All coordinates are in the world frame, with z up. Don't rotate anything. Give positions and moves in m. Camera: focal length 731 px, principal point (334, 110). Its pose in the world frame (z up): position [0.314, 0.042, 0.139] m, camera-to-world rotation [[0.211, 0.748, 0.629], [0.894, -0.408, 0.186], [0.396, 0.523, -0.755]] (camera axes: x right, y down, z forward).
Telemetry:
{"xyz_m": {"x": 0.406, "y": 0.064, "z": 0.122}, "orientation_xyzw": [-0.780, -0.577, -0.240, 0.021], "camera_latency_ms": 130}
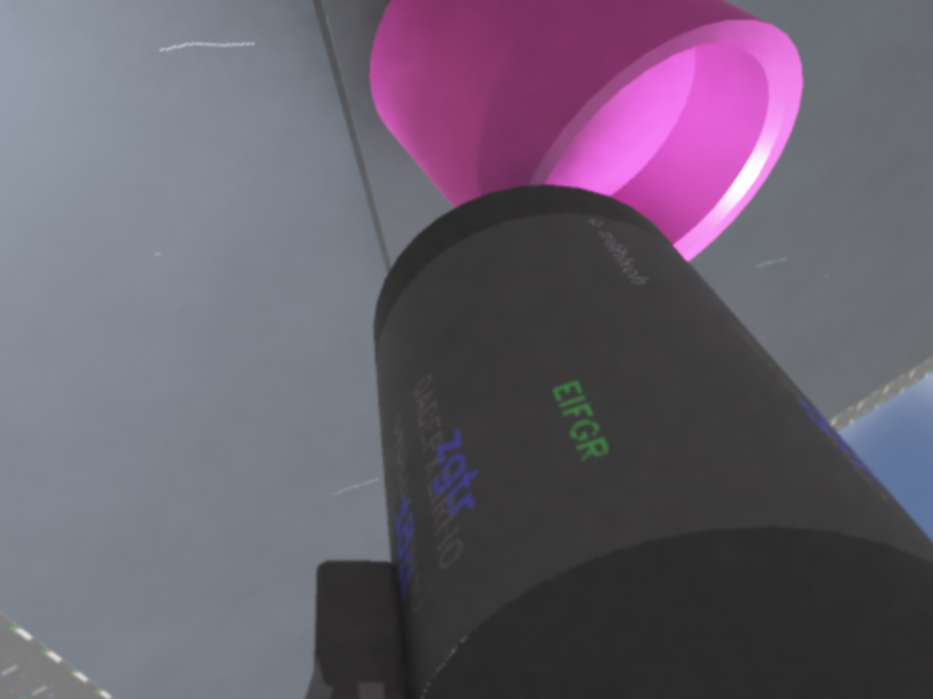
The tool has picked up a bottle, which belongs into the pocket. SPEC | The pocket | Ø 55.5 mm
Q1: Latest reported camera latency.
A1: 130 ms

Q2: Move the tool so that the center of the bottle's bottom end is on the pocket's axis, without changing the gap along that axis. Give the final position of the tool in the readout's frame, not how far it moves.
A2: {"x": 0.406, "y": 0.102, "z": 0.122}
